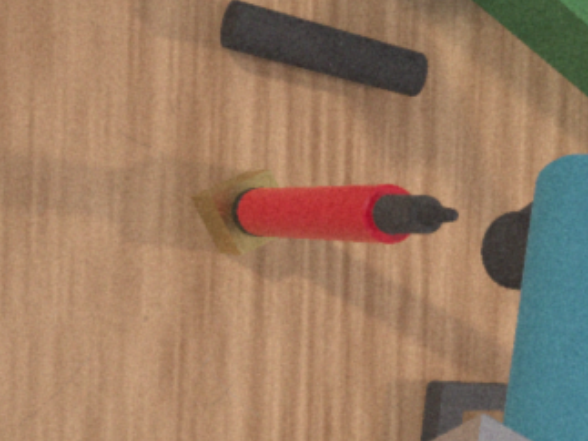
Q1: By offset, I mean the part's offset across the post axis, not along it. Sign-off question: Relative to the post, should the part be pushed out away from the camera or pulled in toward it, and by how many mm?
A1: Out away from the camera, 4.4 mm

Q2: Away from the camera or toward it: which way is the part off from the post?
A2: toward

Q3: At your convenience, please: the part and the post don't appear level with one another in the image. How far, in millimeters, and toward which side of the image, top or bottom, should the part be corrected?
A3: Toward the top, 5.5 mm

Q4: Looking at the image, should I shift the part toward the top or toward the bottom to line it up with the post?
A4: Shift it toward the top of the image.
